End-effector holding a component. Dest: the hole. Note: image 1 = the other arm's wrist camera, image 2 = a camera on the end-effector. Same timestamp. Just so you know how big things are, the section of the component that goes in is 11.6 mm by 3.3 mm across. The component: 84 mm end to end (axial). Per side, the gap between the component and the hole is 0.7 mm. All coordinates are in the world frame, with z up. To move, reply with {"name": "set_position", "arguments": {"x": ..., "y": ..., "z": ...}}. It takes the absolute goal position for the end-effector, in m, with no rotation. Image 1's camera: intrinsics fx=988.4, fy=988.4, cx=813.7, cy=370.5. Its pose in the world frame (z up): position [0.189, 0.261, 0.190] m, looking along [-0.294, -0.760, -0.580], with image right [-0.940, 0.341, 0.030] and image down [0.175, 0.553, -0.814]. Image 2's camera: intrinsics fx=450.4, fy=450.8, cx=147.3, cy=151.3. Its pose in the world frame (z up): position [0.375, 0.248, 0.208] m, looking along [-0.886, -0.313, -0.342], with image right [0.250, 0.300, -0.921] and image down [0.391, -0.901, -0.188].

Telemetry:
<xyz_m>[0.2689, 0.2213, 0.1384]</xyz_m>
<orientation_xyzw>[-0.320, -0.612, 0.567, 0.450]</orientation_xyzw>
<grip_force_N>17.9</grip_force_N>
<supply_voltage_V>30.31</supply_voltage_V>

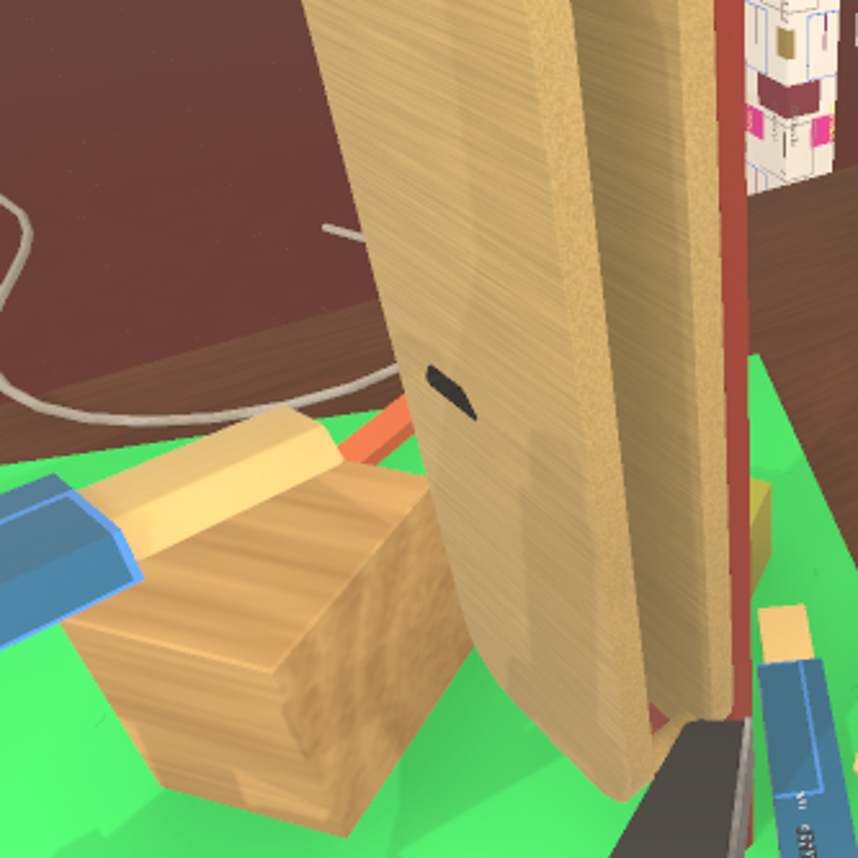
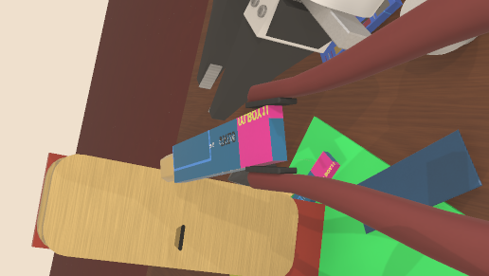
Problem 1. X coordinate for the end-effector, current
0.2689 m
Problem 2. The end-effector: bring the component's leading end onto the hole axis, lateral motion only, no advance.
{"name": "set_position", "arguments": {"x": 0.2824, "y": 0.1952, "z": 0.1137}}
